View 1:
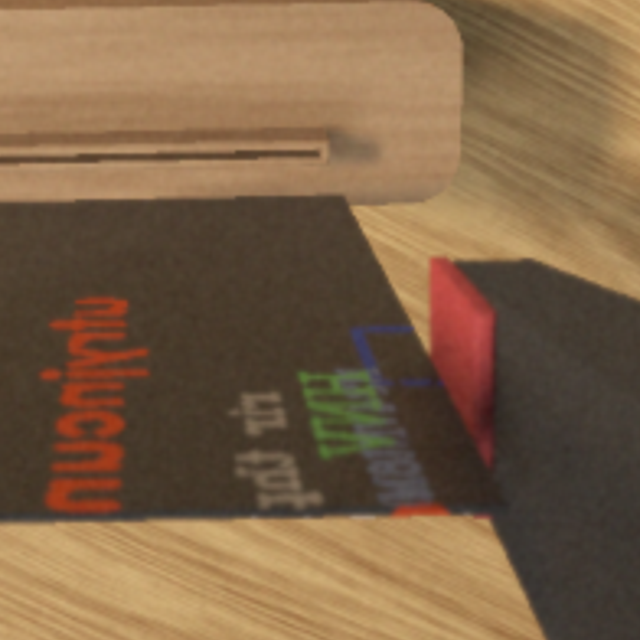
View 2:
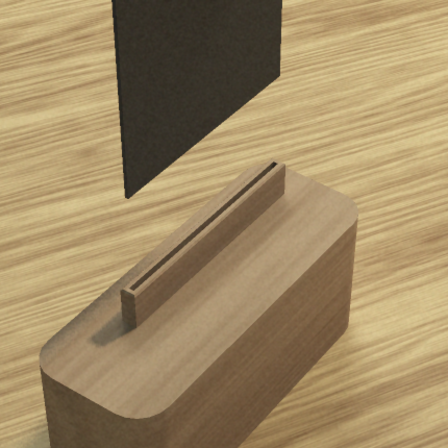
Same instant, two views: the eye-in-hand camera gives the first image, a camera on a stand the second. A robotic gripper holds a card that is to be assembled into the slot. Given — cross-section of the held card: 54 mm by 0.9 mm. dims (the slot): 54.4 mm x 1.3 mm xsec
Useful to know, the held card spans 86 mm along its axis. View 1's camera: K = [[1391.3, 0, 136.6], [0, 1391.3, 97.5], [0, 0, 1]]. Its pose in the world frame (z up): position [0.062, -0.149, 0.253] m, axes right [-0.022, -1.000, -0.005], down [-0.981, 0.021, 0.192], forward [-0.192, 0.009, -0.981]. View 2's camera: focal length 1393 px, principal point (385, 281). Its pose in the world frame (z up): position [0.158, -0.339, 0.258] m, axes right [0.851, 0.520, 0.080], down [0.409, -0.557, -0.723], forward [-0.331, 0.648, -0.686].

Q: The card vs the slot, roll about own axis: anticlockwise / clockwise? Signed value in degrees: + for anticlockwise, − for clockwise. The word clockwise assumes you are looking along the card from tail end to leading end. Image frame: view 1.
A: 0
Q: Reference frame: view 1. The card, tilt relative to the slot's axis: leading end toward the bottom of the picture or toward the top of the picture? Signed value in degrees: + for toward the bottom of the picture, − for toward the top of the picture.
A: 0
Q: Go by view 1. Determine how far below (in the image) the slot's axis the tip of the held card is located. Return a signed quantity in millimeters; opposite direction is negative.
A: 0.0
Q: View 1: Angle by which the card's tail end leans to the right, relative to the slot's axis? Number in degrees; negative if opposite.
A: 0
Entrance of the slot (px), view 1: (142, 157)
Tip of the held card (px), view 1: (141, 201)
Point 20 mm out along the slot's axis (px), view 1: (141, 191)
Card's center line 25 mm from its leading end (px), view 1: (140, 259)
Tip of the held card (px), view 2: (206, 134)
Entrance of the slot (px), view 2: (207, 222)
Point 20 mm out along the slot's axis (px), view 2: (206, 153)
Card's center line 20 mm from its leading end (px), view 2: (205, 56)
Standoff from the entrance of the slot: 25.3 mm
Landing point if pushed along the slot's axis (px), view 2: (207, 222)
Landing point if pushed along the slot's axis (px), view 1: (141, 157)
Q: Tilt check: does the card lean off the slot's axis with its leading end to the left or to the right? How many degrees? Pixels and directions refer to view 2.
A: 0 degrees
